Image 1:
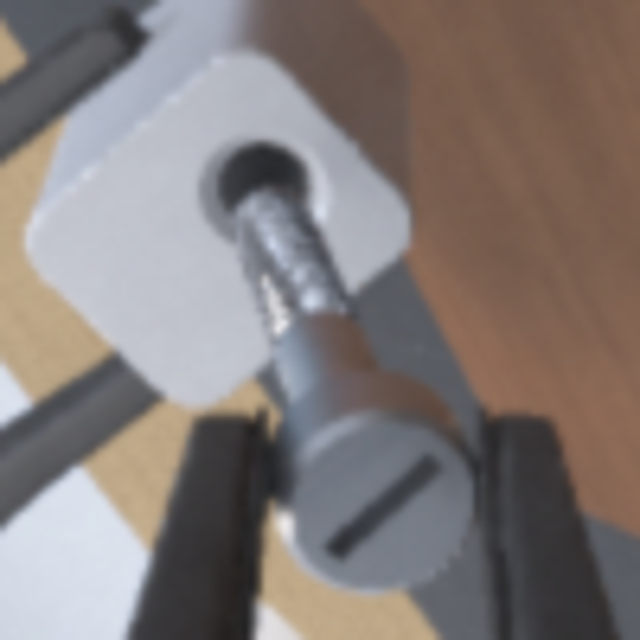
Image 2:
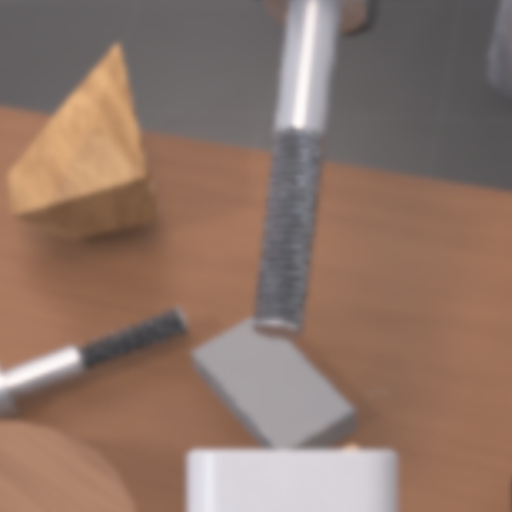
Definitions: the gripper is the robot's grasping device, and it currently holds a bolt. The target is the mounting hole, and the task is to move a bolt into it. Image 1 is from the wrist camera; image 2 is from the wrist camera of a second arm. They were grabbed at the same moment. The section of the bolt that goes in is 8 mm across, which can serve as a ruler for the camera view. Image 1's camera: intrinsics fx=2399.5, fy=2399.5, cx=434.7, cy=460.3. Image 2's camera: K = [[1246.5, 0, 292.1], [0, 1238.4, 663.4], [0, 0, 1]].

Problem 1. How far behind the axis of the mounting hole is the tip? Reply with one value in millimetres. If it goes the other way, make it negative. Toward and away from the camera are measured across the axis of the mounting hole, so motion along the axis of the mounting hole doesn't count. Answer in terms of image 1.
-4
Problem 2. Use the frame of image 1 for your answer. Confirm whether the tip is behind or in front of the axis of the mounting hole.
In front
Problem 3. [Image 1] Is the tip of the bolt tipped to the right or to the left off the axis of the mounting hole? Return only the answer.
Left
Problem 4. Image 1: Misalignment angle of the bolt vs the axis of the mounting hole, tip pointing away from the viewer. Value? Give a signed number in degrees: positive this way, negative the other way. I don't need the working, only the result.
1.6
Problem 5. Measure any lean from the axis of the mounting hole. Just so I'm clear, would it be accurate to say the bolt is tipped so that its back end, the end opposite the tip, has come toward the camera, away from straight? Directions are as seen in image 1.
Yes
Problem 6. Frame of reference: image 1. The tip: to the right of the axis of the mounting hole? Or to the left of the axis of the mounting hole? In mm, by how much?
Right, 1 mm
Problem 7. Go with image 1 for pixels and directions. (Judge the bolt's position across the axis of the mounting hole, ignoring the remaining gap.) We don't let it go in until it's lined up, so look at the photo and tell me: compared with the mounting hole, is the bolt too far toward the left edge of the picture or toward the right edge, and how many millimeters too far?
Toward the right edge, 1 mm
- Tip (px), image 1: (273, 226)
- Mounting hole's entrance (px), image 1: (263, 192)
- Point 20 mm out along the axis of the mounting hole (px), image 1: (254, 269)
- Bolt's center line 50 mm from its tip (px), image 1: (366, 466)
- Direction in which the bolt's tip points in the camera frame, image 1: [-0.20, -0.44, 0.87]
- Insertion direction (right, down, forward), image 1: [-0.02, -0.46, 0.89]
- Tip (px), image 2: (277, 332)
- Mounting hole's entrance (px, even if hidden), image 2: (289, 459)
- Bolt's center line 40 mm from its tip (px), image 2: (308, 68)
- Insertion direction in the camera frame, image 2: [0.00, 0.99, 0.11]
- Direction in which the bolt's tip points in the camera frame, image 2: [-0.11, 0.99, -0.02]
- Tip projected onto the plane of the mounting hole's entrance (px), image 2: (277, 460)
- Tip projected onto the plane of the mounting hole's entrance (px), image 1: (280, 156)
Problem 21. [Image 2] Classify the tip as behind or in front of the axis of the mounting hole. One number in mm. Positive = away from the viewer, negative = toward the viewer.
4
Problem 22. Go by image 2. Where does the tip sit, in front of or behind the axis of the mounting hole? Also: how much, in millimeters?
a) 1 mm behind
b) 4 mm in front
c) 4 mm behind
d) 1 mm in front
c
